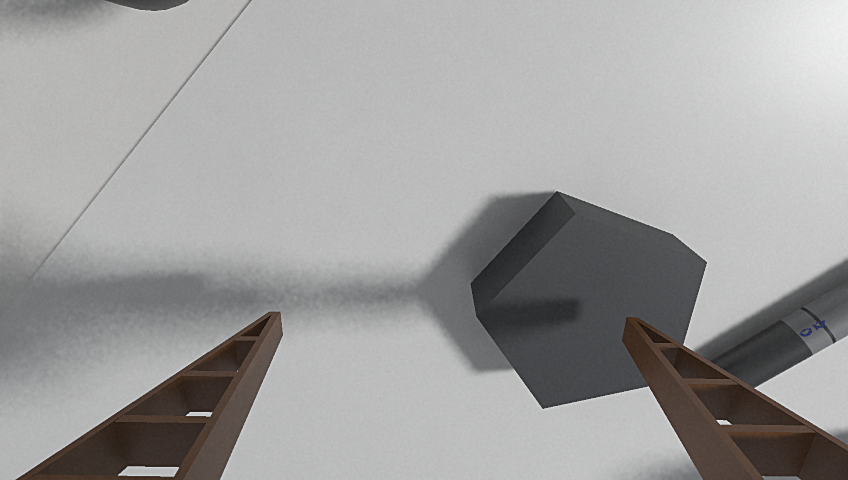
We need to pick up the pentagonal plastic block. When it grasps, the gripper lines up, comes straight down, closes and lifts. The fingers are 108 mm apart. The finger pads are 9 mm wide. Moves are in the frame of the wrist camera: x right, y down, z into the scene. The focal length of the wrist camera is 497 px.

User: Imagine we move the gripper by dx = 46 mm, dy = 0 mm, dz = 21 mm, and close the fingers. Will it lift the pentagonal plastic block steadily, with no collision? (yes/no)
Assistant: yes

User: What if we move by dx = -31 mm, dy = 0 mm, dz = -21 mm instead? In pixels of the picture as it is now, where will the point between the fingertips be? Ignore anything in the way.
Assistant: (343, 339)

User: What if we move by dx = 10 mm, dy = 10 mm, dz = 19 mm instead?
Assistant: (479, 346)

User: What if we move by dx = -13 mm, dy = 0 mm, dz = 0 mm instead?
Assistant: (412, 326)

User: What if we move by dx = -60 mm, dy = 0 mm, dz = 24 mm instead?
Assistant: (284, 314)

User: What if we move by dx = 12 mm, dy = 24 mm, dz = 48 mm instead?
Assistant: (475, 364)

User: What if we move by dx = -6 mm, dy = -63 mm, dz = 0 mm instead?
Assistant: (433, 125)

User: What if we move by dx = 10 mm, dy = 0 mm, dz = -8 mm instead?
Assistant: (486, 330)

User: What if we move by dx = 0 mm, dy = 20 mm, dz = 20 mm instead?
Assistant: (449, 373)
